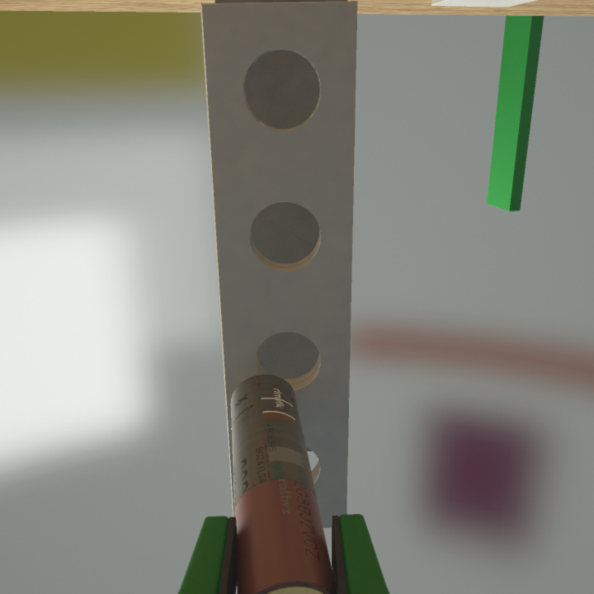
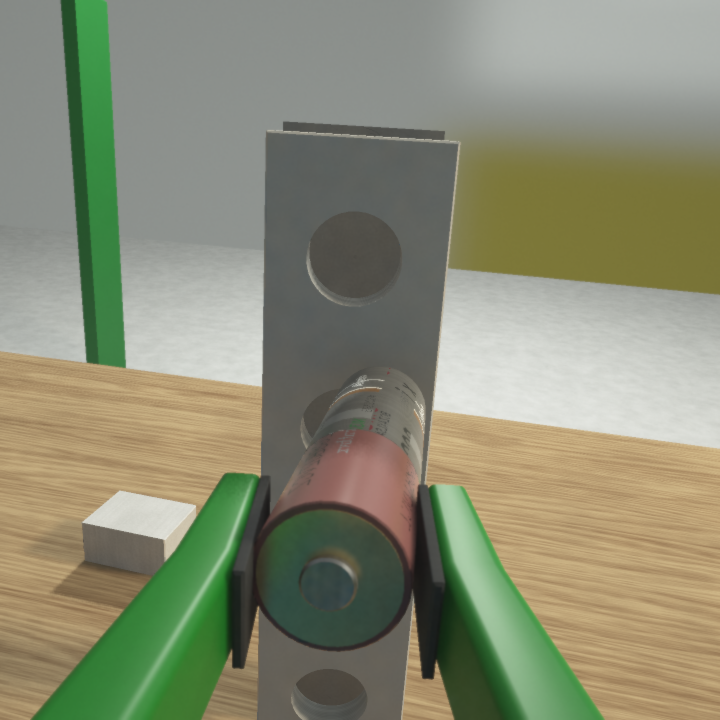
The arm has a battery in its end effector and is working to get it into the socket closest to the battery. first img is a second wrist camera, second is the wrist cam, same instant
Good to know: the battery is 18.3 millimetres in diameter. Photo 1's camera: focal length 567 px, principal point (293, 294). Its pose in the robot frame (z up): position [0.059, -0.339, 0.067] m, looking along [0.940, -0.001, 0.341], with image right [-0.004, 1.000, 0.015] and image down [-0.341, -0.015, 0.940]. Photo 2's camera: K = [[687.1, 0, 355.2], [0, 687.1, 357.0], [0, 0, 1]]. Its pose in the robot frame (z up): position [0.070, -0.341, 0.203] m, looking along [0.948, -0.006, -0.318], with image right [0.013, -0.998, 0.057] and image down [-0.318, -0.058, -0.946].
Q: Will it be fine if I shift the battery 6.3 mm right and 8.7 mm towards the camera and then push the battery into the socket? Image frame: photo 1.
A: No. Tilt the battery's back end 7° left and 5° towards the camera, pivoting on its leading end. Then make that move, and push it straight in.
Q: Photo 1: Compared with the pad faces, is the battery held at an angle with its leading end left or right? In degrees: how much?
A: Left, 7°
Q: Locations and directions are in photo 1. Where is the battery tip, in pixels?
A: (263, 401)
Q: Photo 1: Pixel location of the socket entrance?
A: (287, 362)
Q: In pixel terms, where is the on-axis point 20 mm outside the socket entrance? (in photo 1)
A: (287, 397)
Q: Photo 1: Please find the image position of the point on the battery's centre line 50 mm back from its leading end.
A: (281, 548)
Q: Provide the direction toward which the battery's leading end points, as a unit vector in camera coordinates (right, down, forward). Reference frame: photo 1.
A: [-0.12, -0.43, 0.90]
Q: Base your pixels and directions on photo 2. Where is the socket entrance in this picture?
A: (344, 429)
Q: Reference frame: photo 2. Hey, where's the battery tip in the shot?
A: (380, 409)
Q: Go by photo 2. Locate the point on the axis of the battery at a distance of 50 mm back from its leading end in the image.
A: (347, 519)
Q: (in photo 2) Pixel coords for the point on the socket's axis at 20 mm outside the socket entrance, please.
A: (341, 474)
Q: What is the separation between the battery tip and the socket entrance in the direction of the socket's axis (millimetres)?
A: 7.5 mm
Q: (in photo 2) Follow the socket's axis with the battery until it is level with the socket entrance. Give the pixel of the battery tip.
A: (379, 396)
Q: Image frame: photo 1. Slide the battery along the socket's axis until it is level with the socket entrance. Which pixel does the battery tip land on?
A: (264, 387)
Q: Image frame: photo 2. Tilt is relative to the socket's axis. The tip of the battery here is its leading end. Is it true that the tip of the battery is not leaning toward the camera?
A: Yes
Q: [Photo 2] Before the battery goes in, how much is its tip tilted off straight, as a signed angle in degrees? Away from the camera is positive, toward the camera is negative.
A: +6°
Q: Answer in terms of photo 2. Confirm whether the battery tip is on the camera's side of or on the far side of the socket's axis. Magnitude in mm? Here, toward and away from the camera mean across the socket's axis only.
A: Camera's side, 7.9 mm
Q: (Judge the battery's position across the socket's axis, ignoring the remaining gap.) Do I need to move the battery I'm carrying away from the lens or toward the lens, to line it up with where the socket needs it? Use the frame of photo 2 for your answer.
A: I need to move it away from the lens.
